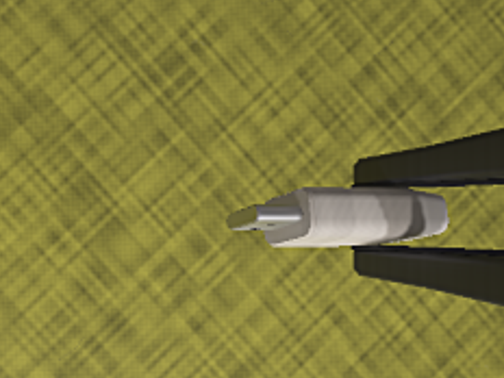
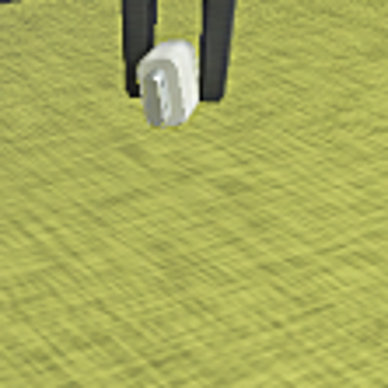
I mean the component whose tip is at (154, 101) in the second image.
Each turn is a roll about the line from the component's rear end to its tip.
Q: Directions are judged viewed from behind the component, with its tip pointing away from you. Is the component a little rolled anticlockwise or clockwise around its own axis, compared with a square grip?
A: clockwise
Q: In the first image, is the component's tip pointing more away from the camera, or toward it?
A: toward
